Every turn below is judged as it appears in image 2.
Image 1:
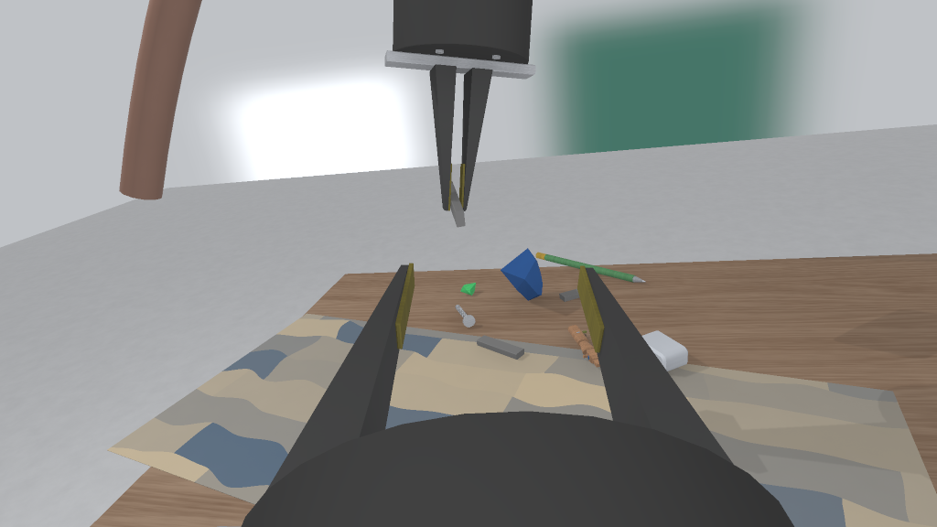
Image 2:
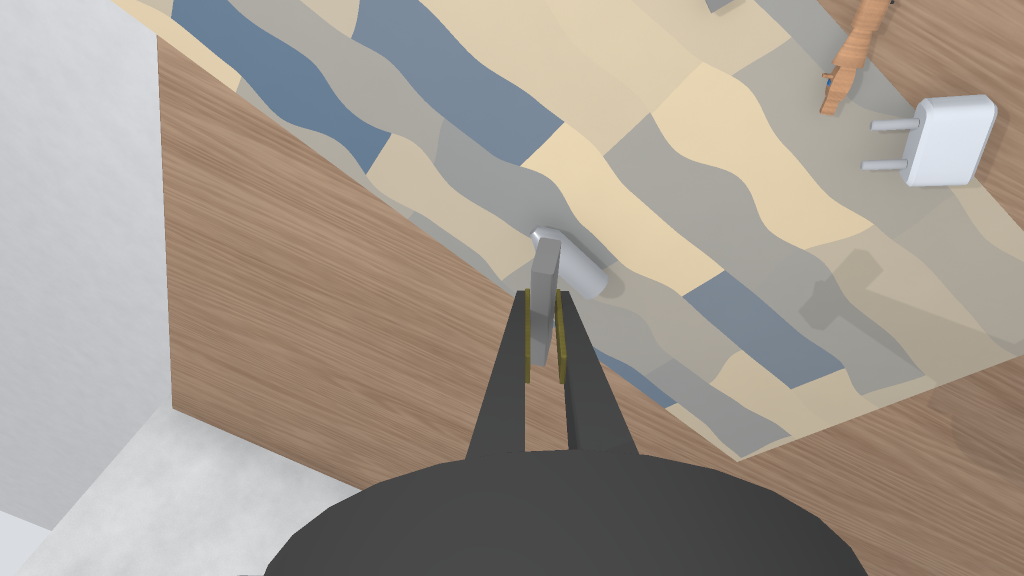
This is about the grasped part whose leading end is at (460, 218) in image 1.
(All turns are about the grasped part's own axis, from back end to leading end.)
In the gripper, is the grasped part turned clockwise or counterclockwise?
Clockwise
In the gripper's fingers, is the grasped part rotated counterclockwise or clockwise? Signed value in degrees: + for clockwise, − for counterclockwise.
12
